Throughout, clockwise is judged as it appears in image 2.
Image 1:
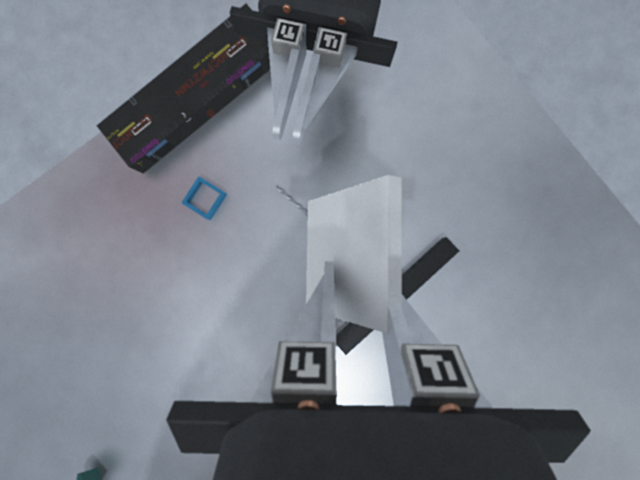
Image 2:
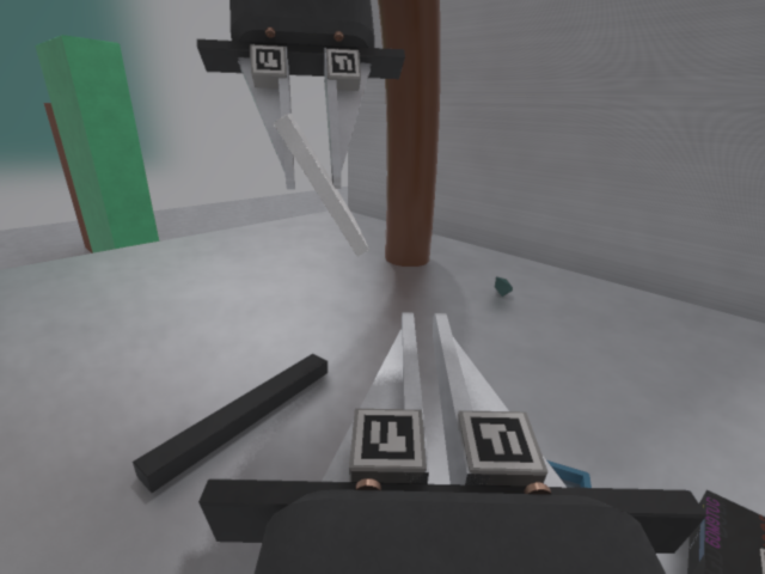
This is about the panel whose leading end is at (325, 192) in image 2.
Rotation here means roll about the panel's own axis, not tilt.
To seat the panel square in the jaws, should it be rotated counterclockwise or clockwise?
Clockwise
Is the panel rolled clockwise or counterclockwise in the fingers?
Counterclockwise
